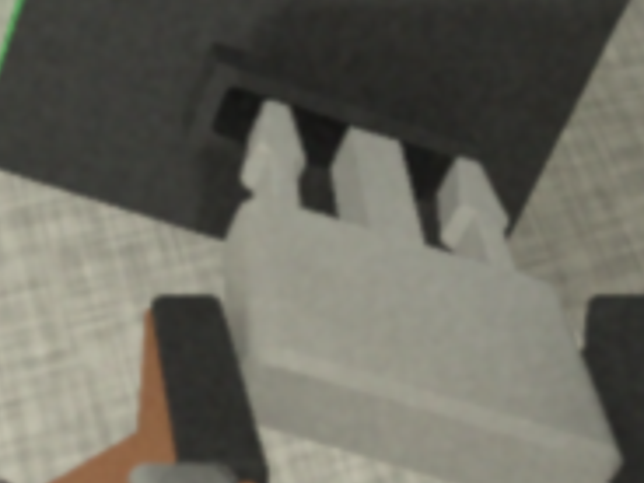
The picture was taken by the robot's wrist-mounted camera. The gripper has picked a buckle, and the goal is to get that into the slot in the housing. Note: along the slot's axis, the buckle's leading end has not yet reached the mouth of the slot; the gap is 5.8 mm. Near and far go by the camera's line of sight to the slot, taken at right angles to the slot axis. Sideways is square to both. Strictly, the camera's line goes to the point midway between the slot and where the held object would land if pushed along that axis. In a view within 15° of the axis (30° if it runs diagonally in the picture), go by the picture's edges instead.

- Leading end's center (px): (364, 152)
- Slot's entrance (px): (332, 144)
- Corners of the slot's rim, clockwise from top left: (227, 83), (456, 157), (434, 205), (208, 132)
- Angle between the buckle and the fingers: 16°
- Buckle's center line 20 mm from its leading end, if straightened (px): (411, 252)
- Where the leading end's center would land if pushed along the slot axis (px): (353, 128)
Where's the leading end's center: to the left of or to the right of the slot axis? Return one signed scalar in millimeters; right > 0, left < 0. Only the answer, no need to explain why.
3
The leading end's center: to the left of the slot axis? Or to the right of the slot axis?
Right
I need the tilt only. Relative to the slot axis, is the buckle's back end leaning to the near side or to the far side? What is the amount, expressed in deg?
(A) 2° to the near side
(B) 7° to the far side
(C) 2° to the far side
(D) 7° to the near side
B
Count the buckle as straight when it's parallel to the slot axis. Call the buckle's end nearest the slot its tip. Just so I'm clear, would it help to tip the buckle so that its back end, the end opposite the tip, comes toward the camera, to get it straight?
Yes
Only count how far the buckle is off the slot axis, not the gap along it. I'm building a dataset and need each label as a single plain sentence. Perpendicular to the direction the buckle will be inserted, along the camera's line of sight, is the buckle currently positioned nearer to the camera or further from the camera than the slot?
It is positioned nearer to the camera.
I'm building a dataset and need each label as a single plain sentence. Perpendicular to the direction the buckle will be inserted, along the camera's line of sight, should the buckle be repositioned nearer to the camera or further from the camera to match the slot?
It should be repositioned further from the camera.
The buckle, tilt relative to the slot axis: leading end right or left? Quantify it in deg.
8° right
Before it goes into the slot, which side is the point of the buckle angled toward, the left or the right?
It's angled toward the right.
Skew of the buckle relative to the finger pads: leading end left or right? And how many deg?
7° right
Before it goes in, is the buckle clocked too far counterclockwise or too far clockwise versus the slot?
counterclockwise
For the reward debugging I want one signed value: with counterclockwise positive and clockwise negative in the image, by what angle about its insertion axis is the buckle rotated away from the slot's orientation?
2°
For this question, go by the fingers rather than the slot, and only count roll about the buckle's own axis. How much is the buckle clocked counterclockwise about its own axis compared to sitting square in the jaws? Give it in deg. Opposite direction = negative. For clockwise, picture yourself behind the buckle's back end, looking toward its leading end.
-15
